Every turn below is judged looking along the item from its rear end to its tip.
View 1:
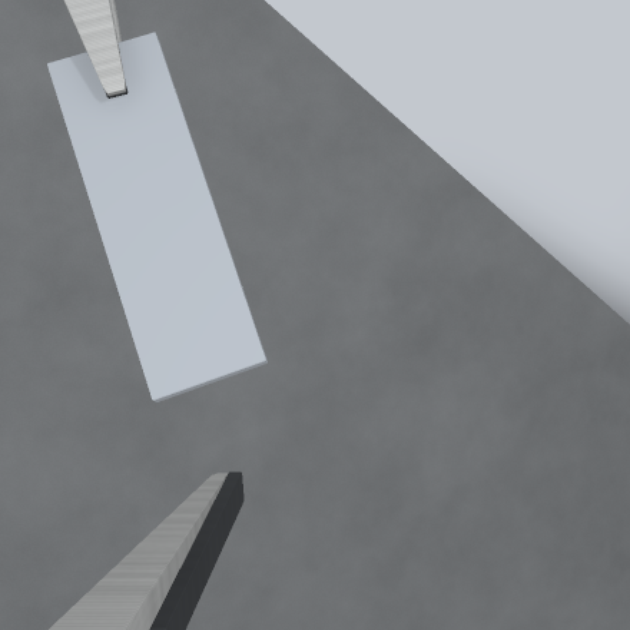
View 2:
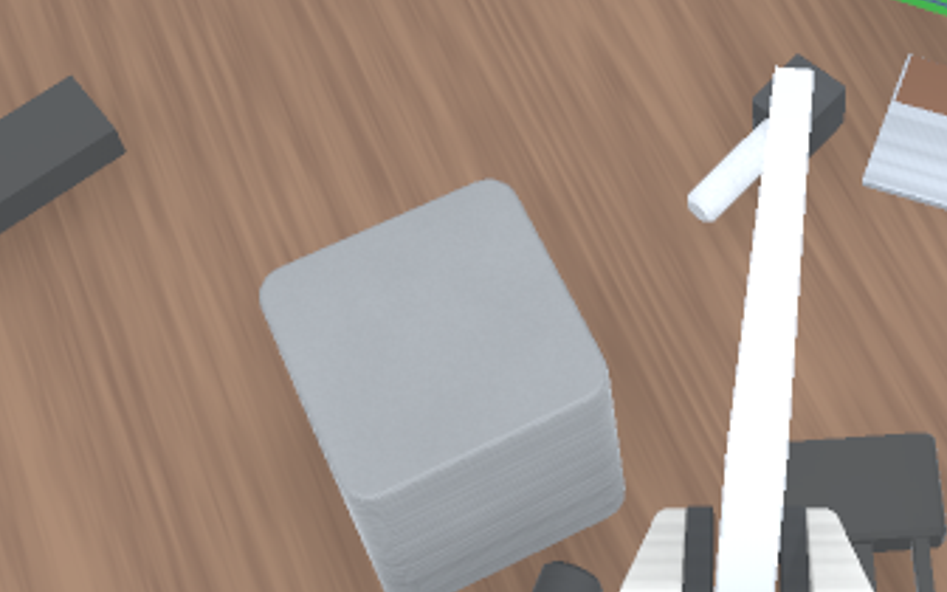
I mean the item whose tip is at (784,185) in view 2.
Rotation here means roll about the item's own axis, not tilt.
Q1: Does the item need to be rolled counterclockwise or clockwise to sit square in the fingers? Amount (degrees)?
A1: counterclockwise, 4°
